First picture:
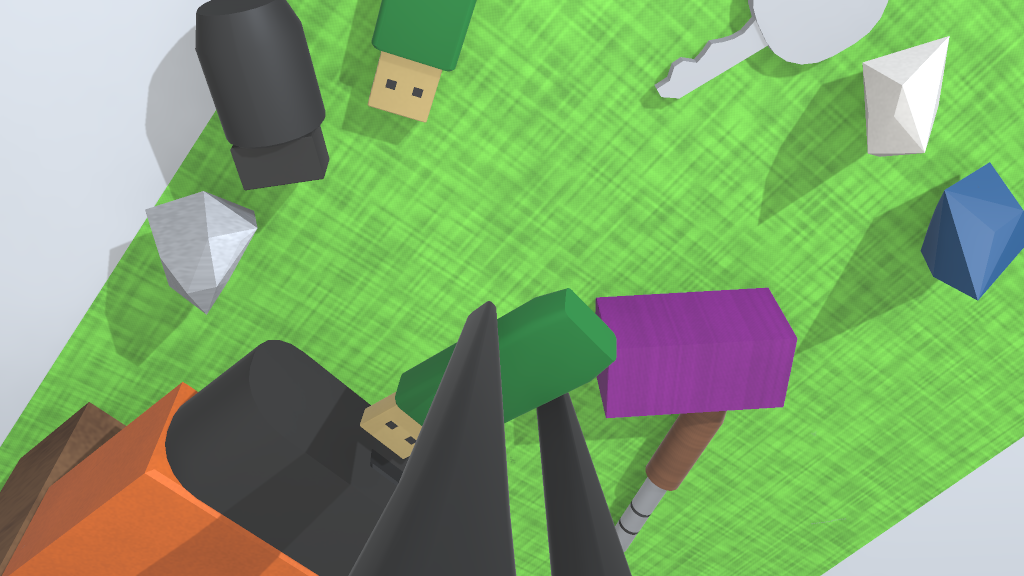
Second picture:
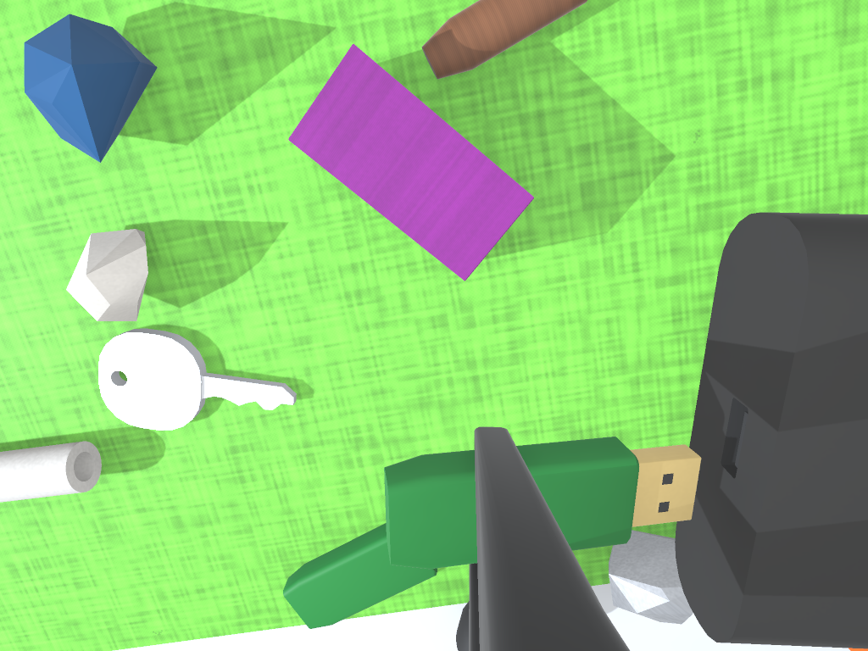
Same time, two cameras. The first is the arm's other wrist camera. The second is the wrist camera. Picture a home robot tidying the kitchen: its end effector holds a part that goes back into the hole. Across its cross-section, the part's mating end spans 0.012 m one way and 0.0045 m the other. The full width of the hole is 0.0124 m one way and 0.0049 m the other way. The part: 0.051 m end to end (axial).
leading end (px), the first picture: (383, 434)
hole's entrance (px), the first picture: (392, 473)
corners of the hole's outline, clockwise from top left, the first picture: (371, 448), (413, 480), (413, 498), (369, 465)
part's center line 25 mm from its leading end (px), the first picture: (477, 384)
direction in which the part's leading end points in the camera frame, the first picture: [-0.75, 0.44, 0.49]
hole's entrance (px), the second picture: (734, 437)
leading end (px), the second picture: (689, 481)
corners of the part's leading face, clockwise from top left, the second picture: (685, 443), (702, 457), (692, 520), (676, 504)
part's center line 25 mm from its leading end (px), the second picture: (547, 497)
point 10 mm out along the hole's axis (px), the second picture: (672, 435)
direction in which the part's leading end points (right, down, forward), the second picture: [0.99, -0.06, 0.16]
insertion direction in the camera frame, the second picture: [1.00, 0.03, -0.03]
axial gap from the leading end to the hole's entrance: 5.8 mm
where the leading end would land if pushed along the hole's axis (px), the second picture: (724, 483)
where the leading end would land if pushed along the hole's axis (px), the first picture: (362, 449)
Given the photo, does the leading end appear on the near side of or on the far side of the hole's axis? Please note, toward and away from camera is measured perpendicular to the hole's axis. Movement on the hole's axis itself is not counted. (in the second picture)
far side
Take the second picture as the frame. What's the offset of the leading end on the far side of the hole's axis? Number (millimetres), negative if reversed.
4.5
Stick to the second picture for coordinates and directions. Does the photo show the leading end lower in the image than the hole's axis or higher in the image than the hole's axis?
lower
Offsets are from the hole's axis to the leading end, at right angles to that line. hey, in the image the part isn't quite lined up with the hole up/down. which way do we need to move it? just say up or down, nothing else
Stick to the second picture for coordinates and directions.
up
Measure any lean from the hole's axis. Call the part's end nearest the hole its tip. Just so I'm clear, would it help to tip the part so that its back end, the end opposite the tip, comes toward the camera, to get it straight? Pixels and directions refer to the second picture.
No
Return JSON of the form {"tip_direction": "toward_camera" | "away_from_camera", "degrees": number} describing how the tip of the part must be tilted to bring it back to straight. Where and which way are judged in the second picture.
{"tip_direction": "toward_camera", "degrees": 10}
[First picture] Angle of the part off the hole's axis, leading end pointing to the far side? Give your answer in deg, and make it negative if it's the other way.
11
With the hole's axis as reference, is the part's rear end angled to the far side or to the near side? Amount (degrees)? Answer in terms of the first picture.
11° to the near side
